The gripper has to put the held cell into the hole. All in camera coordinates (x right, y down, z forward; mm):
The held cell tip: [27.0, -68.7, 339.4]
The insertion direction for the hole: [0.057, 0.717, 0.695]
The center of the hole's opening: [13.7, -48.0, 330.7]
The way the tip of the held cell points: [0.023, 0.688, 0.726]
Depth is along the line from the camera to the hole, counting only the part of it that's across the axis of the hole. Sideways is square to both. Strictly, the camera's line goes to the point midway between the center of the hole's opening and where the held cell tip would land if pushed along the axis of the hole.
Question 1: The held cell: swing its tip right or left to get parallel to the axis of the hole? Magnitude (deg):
2° right
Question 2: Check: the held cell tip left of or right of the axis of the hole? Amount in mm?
13 mm right
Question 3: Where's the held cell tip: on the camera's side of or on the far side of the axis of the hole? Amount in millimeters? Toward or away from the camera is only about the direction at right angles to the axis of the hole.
21 mm to the far side
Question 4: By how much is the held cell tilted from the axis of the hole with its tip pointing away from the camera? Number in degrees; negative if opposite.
2
